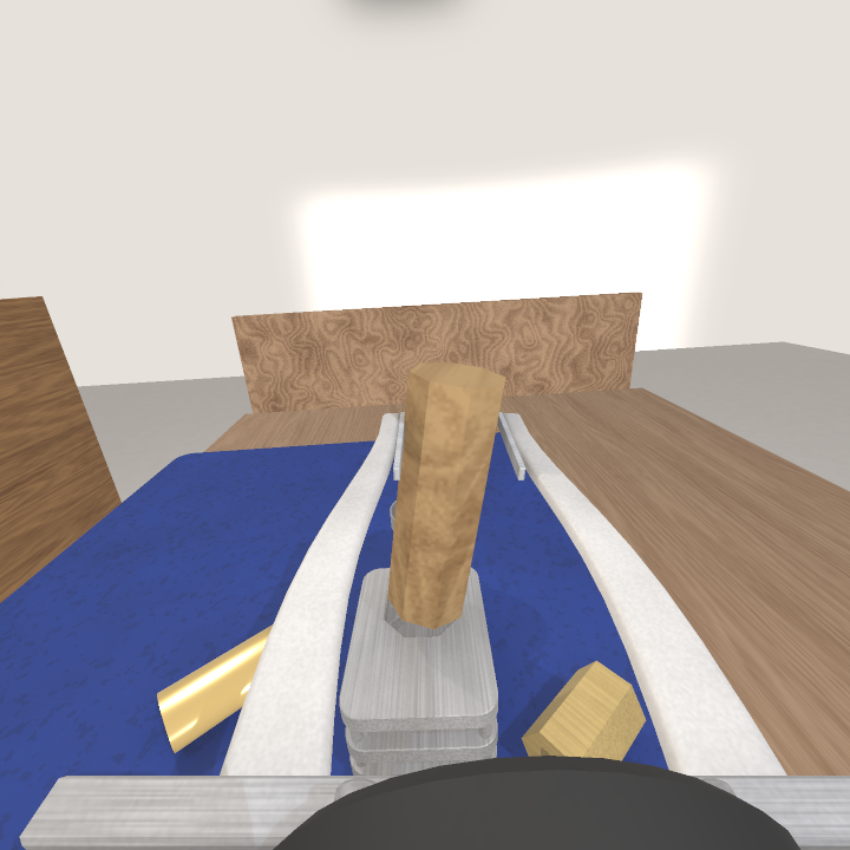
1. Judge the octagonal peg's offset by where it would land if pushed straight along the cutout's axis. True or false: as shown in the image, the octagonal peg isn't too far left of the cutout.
True
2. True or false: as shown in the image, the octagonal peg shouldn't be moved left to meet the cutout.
False
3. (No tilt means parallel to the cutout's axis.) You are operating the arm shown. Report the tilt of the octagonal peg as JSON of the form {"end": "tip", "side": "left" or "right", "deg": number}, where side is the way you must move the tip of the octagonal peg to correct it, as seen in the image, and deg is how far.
{"end": "tip", "side": "right", "deg": 9}
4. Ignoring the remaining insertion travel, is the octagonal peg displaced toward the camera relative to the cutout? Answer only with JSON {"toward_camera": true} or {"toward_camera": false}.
{"toward_camera": true}
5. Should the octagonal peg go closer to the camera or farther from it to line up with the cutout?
Farther
